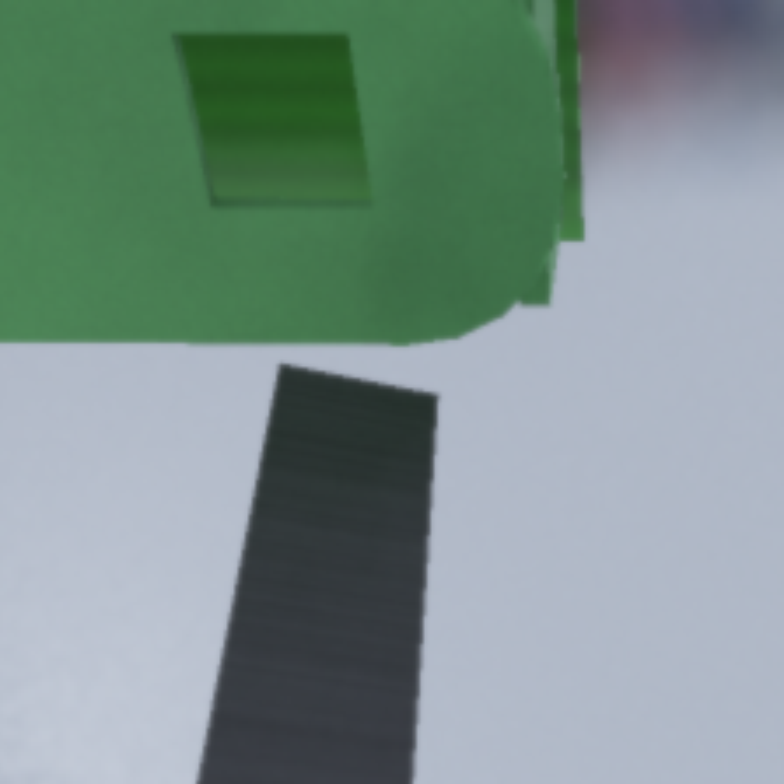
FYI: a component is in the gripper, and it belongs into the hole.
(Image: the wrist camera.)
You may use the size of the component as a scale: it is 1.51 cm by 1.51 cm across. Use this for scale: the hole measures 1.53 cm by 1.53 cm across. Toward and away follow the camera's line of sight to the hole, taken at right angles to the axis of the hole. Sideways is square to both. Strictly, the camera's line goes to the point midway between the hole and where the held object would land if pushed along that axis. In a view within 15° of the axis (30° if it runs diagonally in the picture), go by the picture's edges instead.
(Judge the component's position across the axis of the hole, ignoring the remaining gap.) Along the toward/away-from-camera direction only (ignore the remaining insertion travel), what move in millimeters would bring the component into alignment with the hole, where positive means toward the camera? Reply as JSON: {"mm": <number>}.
{"mm": 22.3}
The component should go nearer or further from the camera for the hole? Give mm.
Nearer, 22.3 mm.
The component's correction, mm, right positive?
-15.5 mm
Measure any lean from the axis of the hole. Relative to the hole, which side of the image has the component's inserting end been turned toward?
Left
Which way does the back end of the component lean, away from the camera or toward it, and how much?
Toward the camera, 2 degrees.
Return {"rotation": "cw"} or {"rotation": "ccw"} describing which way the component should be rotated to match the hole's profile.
{"rotation": "ccw"}
